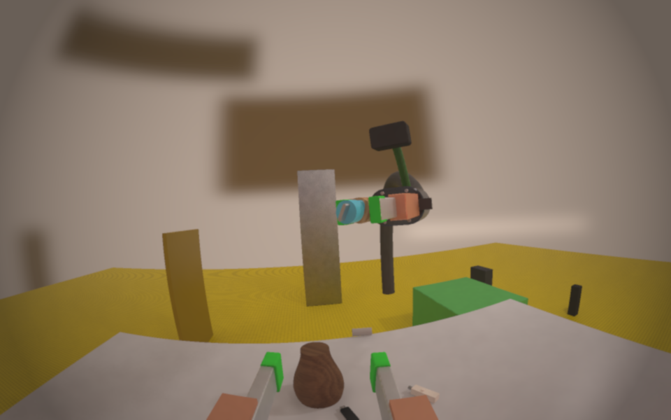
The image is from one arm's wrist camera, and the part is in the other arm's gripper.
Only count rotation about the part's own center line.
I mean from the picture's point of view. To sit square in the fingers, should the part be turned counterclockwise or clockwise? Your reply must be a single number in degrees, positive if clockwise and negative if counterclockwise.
-28
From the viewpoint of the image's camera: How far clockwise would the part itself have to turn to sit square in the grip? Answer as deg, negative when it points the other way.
-28
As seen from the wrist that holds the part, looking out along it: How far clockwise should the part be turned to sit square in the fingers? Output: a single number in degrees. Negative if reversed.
28
